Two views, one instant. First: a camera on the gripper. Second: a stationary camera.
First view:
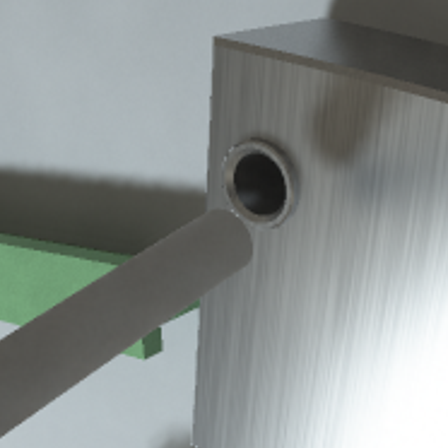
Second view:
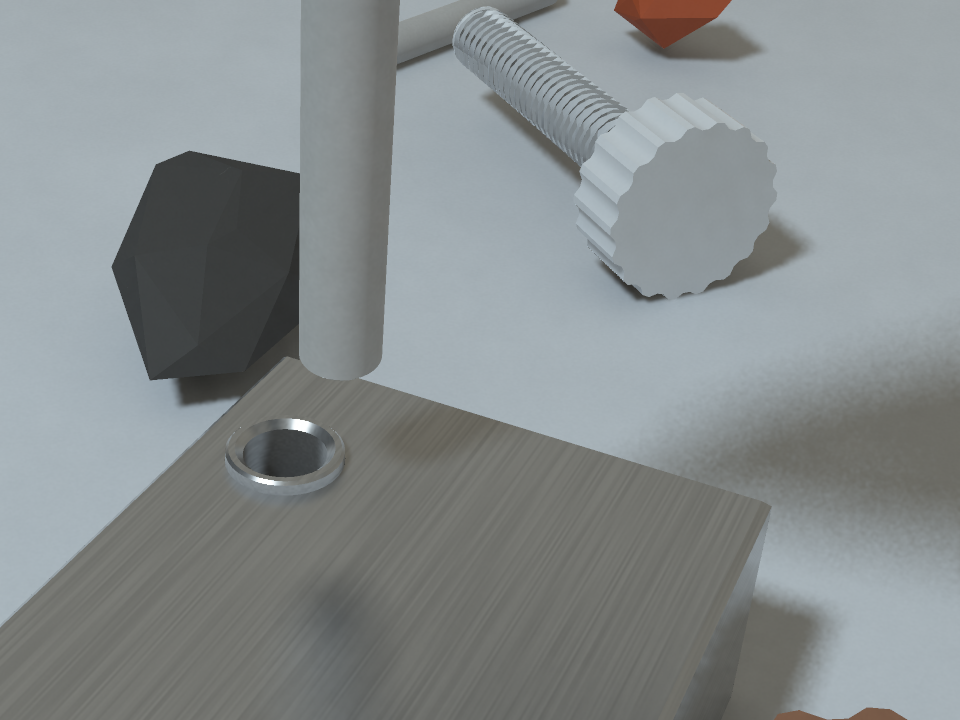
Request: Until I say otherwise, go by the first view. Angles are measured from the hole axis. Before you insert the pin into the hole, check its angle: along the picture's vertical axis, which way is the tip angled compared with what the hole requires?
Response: Up

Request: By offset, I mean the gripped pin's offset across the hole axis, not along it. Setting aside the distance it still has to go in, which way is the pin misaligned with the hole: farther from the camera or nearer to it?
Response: Nearer

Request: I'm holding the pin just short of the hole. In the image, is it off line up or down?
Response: down

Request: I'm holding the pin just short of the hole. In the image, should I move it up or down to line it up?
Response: up
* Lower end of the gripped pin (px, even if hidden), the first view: x=228, y=238
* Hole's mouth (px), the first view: x=255, y=186
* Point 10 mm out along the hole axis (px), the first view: x=217, y=199
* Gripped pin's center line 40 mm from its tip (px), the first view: x=41, y=360
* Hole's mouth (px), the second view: x=285, y=447
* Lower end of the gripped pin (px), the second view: x=340, y=357
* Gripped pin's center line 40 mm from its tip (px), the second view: x=348, y=64
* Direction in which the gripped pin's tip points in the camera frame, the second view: [-0.08, 0.76, 0.64]
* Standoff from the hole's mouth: 17.6 mm
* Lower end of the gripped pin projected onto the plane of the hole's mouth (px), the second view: x=337, y=474
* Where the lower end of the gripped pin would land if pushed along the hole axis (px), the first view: x=296, y=210
